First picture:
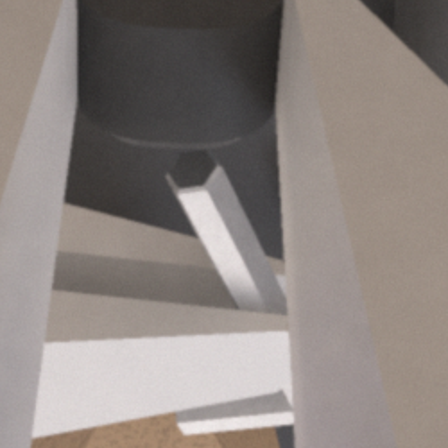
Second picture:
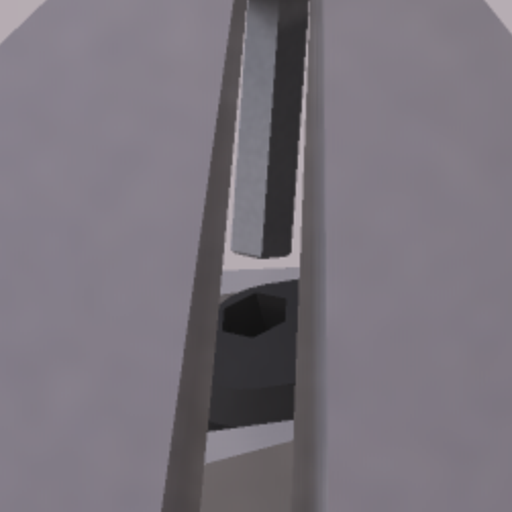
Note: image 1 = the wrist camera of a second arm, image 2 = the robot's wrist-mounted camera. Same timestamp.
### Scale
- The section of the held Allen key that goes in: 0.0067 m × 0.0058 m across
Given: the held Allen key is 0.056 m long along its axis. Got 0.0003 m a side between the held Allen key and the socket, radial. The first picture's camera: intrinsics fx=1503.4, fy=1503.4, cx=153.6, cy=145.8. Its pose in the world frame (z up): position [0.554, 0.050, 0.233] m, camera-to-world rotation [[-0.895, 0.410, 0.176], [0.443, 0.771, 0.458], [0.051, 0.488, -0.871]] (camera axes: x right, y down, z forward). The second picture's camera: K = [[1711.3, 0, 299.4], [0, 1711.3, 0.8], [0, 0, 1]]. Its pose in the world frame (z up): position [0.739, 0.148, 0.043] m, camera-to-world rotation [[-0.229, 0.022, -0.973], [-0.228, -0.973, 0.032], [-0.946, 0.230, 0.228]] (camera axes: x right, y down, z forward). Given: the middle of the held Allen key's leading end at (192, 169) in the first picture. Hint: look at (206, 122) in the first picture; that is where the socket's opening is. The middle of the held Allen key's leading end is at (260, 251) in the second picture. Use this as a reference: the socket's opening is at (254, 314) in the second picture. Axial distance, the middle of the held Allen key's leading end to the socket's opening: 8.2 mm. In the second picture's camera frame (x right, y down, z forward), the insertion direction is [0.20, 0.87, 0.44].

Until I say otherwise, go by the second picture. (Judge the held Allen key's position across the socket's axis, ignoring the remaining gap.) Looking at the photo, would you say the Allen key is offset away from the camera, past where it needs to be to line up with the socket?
No
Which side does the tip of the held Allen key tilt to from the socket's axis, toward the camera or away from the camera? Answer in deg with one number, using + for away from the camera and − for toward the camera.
-17
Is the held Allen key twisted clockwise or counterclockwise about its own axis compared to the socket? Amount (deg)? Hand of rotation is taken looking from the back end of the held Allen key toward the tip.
counterclockwise, 4°
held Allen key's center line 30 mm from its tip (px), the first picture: (265, 311)
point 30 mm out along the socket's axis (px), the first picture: (195, 330)
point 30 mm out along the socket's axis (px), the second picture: (184, 54)
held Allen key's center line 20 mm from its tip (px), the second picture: (274, 46)
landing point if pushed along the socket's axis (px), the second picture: (277, 318)
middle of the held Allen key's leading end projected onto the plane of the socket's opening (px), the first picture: (195, 108)
